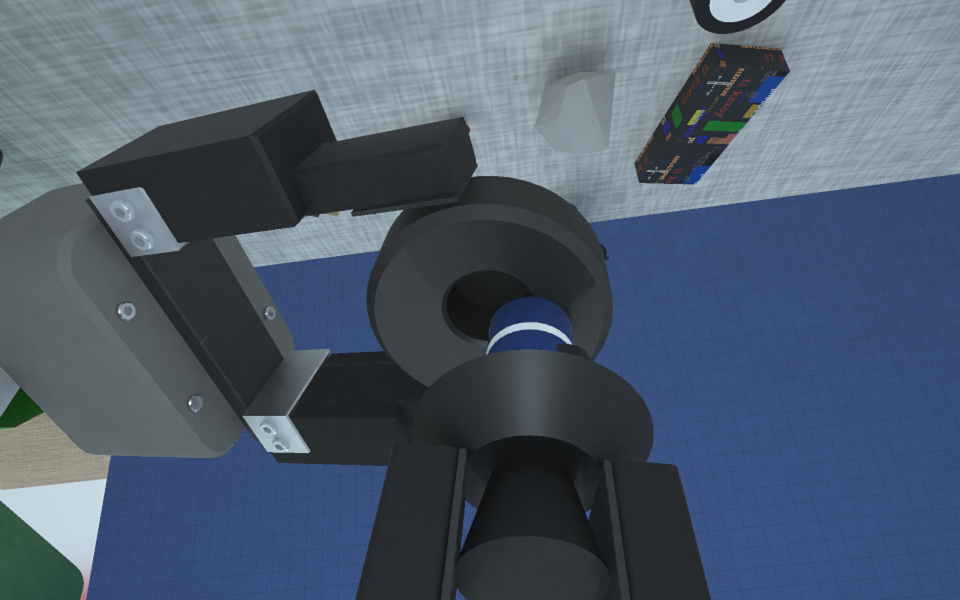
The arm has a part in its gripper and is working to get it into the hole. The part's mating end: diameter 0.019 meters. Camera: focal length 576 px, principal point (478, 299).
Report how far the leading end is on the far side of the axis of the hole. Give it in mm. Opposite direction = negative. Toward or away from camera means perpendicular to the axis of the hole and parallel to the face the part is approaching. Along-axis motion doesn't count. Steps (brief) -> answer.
Leading end at (530, 329), hole at (488, 310)
Gap along the axis ≈ 0.2 mm
Pushed straight in, it lands at (530, 328)
Its miss has a component of 16.1 px away from the camera
Scale that way ≈ 3.47 px/mm
Offset = 16.1 / 3.47 = 4.6 mm
So: 4.6
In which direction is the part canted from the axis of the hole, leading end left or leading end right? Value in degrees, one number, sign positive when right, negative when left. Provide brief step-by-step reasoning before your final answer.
Leading end at (530, 329)
50 mm back along its center line: (530, 522)
If it were straight, that would be at (530, 522)
The difference has a component of 0.2 px right
At about 6.27 px/mm, that's 0.2 / 6.27 = 0.0 mm
Its tail end leans asin(0.0 / 50) = 0° that way
So: 0
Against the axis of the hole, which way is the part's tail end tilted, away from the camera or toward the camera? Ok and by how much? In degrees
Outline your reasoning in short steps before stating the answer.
Leading end at (530, 329)
50 mm back along its center line: (530, 522)
If it were straight, that would be at (530, 522)
The difference has a component of 0.0 px away from the camera
At about 3.72 px/mm, that's 0.0 / 3.72 = 0.0 mm
Its tail end leans asin(0.0 / 50) = 0° that way
So: 0°
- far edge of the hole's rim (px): (488, 343)
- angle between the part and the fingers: 0°
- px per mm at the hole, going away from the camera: 3.5
